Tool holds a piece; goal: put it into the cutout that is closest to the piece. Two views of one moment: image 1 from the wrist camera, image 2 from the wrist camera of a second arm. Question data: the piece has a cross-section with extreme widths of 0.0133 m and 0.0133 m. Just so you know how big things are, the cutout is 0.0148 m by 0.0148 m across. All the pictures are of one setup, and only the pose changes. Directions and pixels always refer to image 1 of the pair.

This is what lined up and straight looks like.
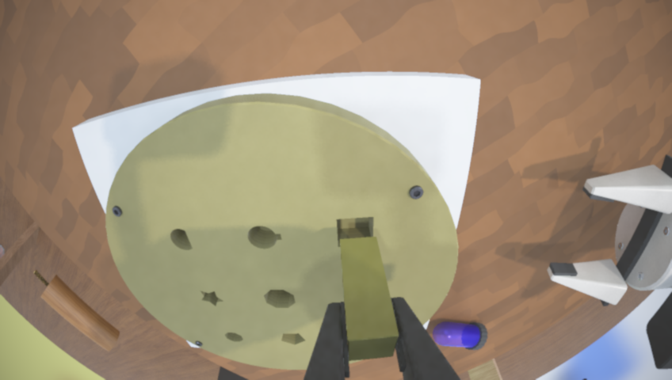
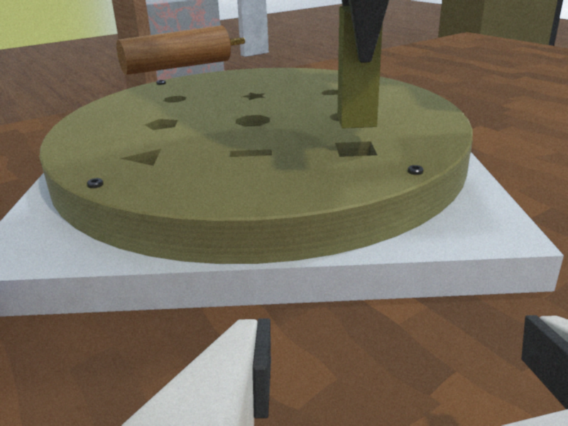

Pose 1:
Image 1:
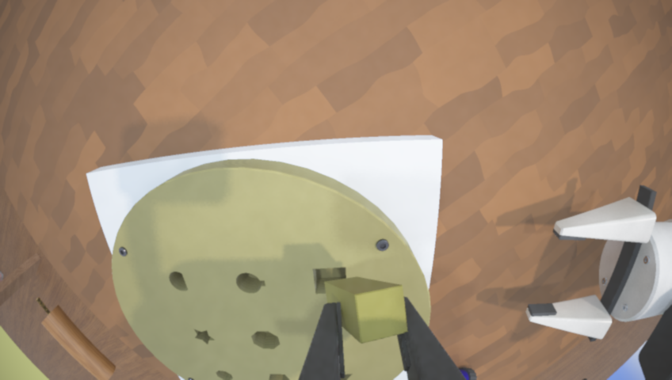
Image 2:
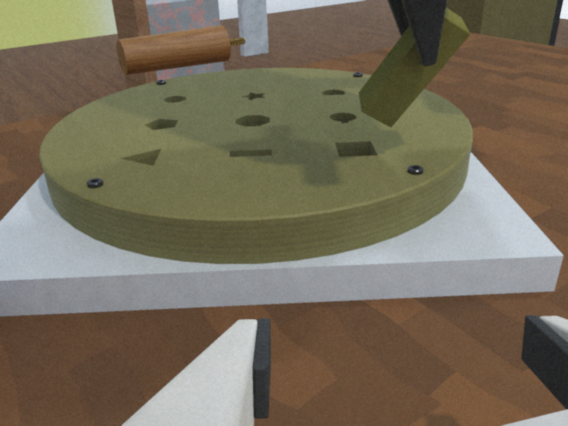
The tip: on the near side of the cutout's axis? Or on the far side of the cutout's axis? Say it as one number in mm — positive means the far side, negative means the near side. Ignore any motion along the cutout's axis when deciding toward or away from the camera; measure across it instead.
-5.7

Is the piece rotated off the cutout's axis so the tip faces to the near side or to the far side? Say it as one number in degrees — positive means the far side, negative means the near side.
32

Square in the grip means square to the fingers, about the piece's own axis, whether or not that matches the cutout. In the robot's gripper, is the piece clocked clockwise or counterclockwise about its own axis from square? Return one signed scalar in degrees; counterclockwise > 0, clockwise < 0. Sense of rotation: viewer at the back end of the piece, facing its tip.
4
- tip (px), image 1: [342, 295]
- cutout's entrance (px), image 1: [330, 281]

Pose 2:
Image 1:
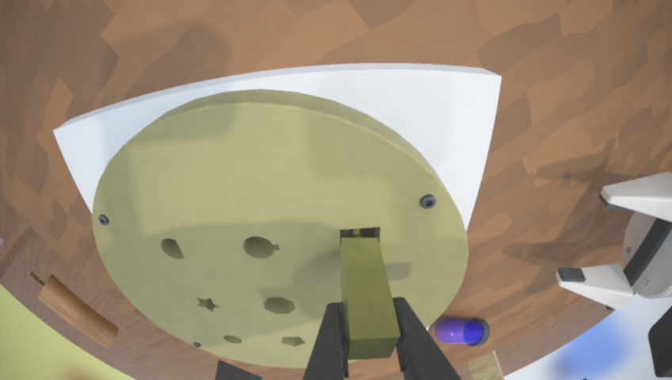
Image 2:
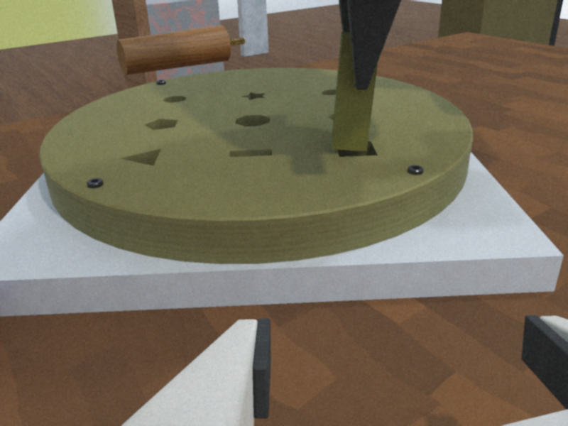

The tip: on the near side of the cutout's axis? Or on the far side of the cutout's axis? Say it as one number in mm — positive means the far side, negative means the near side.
2.6

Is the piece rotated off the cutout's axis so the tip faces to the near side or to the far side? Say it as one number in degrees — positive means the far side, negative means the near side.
4

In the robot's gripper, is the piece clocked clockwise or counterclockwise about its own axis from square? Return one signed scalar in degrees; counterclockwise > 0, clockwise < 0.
-6
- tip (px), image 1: [358, 250]
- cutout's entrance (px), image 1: [360, 242]

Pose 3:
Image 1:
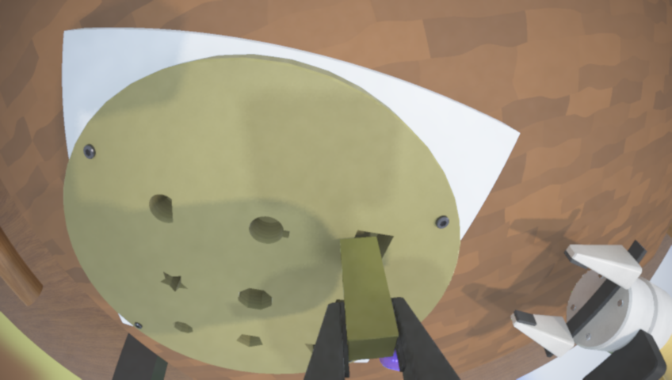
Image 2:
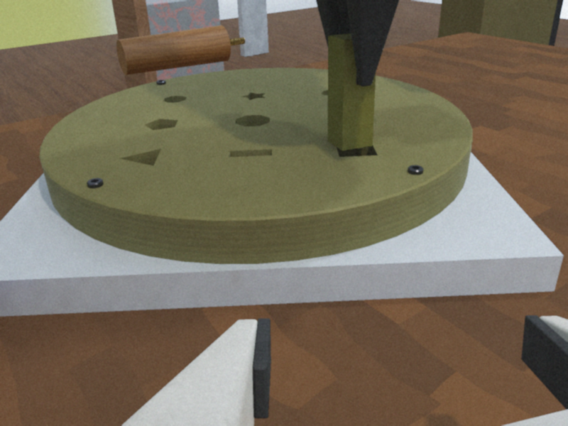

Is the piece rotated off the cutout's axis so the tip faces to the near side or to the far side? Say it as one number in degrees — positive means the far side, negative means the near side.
2

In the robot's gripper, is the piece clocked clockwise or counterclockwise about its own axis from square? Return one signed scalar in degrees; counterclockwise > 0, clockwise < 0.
0
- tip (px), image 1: [358, 250]
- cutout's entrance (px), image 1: [369, 247]
